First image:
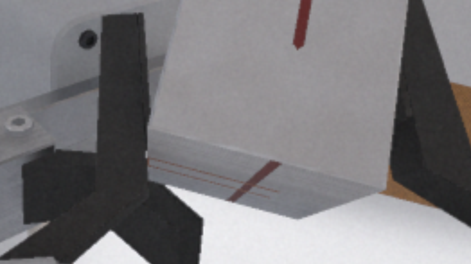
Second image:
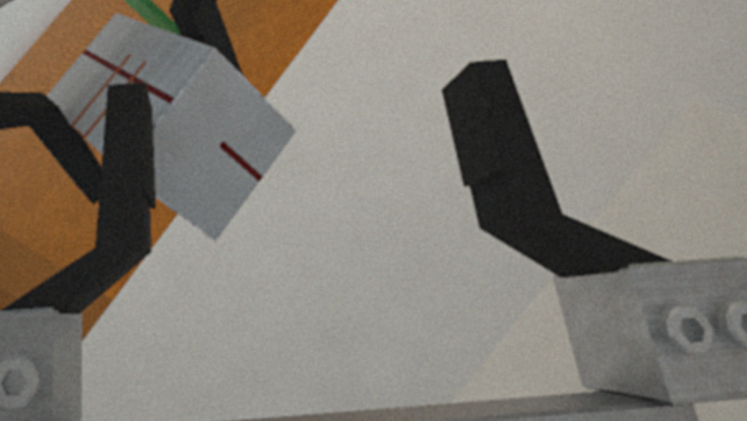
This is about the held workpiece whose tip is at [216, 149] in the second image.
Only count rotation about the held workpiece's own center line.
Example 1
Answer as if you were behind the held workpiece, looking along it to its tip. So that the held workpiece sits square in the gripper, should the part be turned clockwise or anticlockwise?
anticlockwise

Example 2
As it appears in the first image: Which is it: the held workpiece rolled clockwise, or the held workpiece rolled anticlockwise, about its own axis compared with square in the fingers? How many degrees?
clockwise, 18 deg

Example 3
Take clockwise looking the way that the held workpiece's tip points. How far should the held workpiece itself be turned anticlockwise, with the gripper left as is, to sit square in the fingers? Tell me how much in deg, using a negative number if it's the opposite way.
18

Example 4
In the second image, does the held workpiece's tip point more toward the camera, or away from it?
toward
